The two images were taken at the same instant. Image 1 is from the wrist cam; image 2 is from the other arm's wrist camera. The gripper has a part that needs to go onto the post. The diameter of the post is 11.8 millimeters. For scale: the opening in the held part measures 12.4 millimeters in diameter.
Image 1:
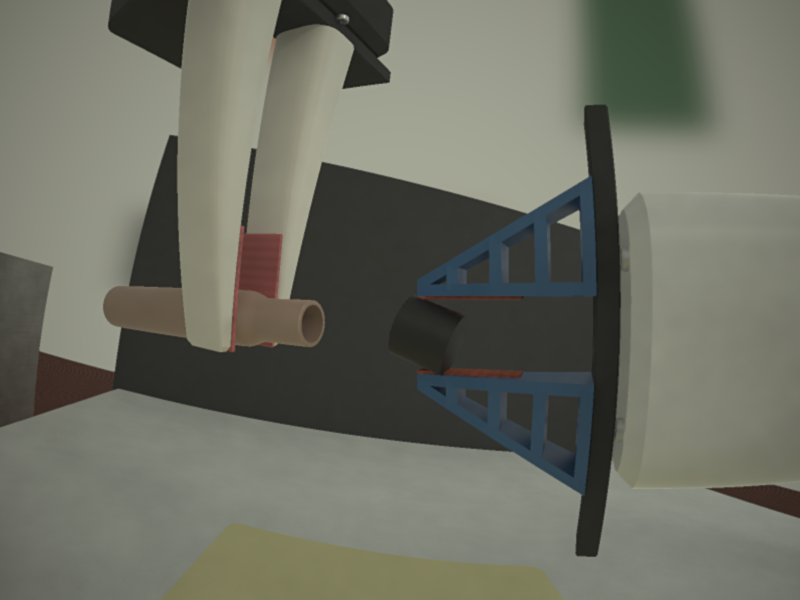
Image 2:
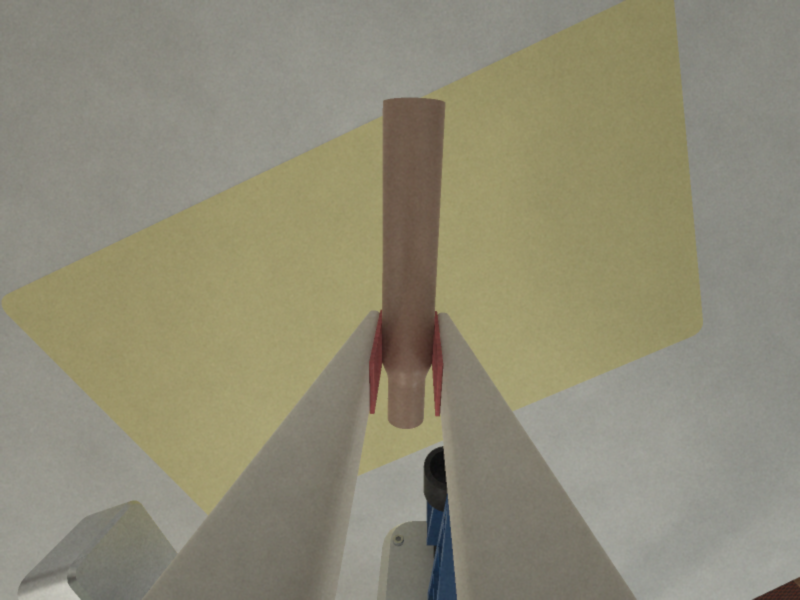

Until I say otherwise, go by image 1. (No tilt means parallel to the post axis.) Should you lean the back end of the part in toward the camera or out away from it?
toward
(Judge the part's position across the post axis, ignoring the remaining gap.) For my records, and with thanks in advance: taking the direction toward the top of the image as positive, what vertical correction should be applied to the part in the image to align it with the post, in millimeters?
-1.5 mm
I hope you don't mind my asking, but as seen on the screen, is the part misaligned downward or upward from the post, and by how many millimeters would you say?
Upward, 1.5 mm
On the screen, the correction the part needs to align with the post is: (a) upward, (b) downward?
(b) downward
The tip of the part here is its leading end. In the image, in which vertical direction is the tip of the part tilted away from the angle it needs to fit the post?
Up
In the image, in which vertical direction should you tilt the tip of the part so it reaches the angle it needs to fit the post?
Down
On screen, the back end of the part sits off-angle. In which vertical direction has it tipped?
Down
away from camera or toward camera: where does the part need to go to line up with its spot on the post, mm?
toward camera, 14.7 mm
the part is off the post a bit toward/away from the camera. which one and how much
away, 14.7 mm
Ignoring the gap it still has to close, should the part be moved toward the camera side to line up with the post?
Yes
